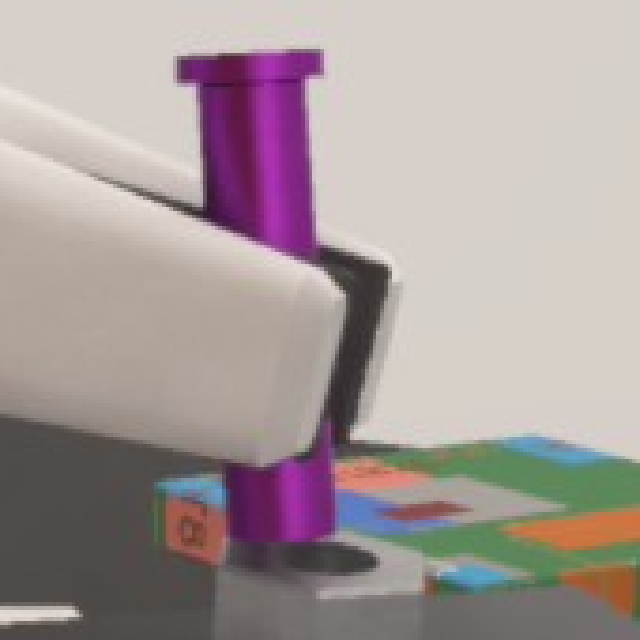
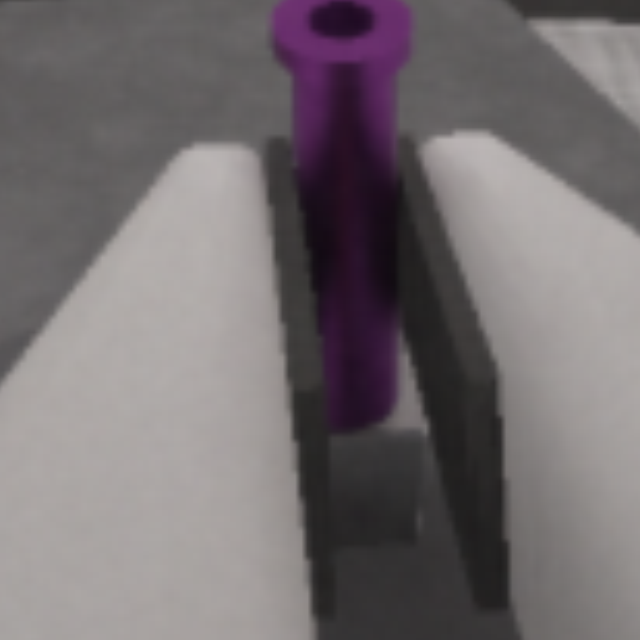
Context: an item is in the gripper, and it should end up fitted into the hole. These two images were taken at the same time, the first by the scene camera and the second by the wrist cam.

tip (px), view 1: (282, 534)
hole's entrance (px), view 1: (321, 556)
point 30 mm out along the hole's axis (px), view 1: (350, 122)
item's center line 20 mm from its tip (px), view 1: (261, 240)
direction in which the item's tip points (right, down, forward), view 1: [0.05, 0.99, -0.13]
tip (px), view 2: (350, 390)
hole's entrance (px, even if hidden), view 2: (349, 380)
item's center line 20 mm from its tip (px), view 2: (345, 172)
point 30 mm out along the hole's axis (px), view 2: (386, 18)
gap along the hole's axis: 1.0 mm
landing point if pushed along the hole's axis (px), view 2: (349, 402)
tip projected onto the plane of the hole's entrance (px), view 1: (281, 548)
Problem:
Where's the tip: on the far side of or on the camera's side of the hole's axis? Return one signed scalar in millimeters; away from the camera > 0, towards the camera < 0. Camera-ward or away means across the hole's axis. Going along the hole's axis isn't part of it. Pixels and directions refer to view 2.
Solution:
-2.9
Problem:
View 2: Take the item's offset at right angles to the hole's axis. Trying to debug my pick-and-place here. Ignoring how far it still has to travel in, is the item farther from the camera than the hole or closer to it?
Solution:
Closer
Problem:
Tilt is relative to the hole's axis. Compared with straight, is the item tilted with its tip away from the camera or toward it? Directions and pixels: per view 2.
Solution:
It's tilted with its tip away from the camera.
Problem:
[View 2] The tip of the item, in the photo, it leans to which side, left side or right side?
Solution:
right
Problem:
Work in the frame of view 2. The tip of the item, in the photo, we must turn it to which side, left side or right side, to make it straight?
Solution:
left
